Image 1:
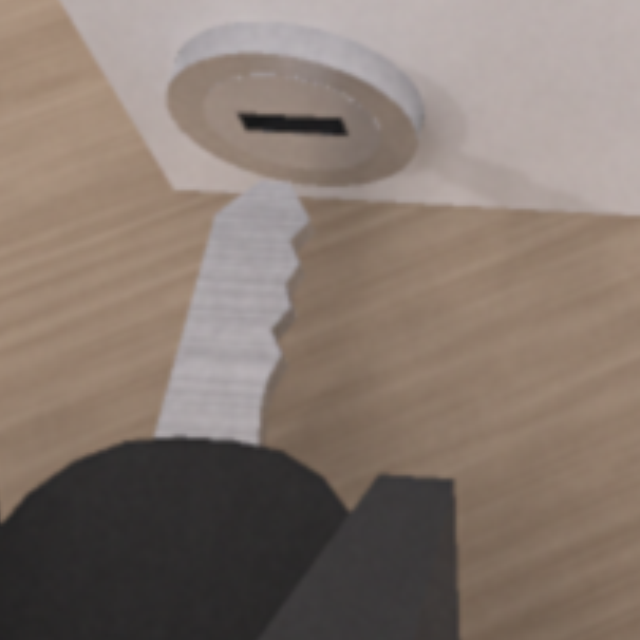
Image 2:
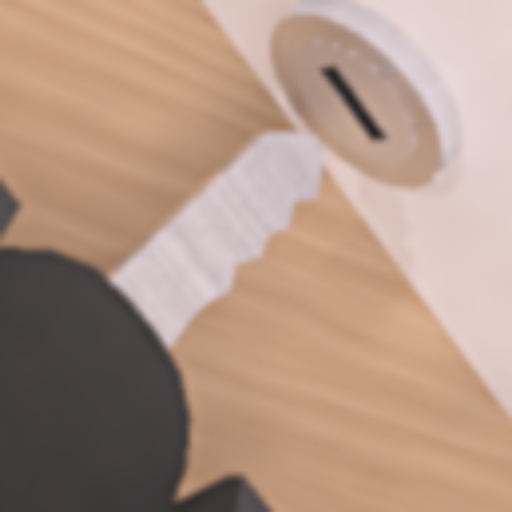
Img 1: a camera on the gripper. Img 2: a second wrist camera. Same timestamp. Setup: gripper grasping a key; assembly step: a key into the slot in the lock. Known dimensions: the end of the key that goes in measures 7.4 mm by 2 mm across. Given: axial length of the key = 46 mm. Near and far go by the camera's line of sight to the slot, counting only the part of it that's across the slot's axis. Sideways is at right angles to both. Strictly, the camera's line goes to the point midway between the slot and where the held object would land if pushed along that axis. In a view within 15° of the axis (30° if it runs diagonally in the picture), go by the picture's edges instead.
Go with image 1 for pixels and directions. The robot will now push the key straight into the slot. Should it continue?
Yes. It's lined up and straight, so push it straight in.

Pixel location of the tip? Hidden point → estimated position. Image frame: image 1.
[277, 188]

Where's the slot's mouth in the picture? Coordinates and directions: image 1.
[293, 124]

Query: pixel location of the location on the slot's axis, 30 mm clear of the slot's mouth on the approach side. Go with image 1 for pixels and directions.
[195, 507]

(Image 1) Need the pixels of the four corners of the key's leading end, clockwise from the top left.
[259, 180], [289, 182], [295, 195], [266, 194]

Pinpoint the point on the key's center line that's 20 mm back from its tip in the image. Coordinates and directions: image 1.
[212, 444]

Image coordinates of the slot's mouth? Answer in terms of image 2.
[354, 103]

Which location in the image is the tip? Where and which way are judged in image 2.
[311, 145]

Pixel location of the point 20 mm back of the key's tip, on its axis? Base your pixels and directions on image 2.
[136, 314]

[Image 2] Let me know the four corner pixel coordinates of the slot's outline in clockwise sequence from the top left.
[318, 68], [335, 64], [389, 138], [372, 141]

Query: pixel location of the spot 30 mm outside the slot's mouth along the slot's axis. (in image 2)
[93, 355]

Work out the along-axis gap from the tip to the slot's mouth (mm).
5.6 mm

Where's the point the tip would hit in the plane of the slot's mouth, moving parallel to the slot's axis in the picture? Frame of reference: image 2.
[354, 104]

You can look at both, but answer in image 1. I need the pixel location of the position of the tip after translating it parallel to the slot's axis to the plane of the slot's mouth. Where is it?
[294, 124]

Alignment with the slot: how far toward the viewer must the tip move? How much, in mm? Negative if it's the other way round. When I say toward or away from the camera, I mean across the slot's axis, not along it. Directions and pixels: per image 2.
0.0
